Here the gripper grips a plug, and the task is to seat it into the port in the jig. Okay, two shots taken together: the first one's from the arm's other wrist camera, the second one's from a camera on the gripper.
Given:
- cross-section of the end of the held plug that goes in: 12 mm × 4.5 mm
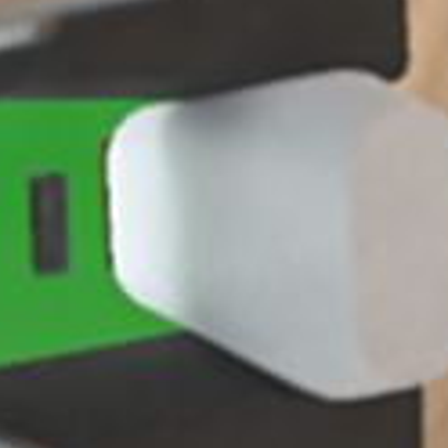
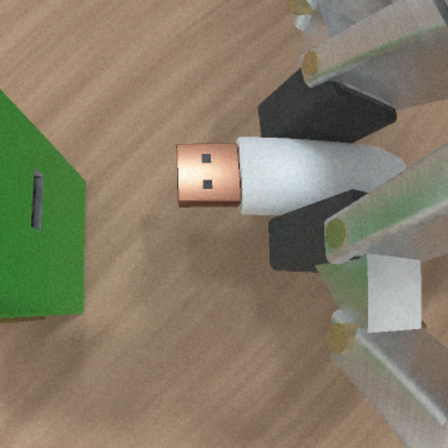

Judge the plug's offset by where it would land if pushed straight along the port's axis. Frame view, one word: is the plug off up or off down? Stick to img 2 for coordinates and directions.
up

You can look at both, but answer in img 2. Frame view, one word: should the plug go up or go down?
down

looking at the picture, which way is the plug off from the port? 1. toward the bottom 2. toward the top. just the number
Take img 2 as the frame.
2

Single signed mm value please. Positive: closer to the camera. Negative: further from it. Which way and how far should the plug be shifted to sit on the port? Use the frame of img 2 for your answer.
3.3
